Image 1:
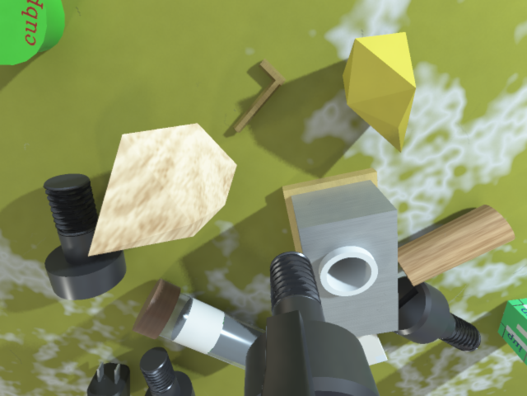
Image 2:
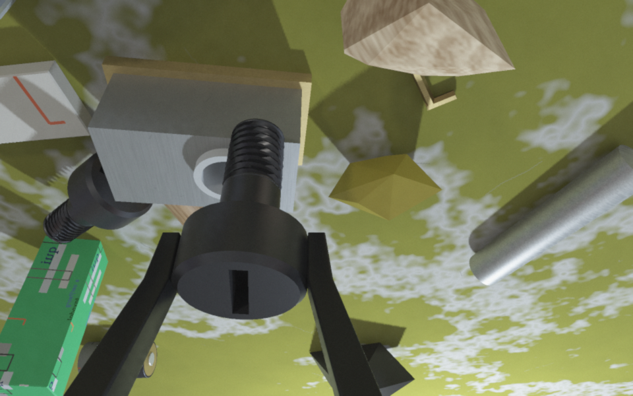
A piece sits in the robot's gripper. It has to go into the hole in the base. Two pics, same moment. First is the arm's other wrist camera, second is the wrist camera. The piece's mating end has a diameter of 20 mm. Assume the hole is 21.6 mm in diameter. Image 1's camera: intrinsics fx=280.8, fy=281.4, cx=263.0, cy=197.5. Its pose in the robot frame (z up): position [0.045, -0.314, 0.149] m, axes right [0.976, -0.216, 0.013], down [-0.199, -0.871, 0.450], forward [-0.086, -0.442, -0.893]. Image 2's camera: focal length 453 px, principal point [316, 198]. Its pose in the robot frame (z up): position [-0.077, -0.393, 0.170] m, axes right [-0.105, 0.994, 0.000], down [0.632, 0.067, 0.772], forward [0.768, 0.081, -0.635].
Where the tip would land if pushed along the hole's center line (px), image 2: [258, 134]
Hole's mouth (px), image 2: [227, 179]
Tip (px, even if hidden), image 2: [258, 137]
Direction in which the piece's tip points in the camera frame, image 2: [0.00, -0.77, 0.64]

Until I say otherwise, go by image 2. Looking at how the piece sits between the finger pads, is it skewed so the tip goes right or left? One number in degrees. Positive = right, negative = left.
0

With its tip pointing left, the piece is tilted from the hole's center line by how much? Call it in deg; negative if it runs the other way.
0

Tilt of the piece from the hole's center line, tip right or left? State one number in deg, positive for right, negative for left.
0

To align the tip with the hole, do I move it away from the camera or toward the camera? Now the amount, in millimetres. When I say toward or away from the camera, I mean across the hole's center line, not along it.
27.9 mm away

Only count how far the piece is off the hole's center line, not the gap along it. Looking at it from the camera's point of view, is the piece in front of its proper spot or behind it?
front

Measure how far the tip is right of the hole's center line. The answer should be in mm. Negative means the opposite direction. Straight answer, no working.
9.3
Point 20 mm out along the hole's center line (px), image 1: [362, 308]
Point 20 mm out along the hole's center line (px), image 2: [221, 218]
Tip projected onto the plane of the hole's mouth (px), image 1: [290, 264]
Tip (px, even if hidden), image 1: [290, 267]
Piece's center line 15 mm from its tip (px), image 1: [294, 291]
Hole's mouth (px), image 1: [349, 275]
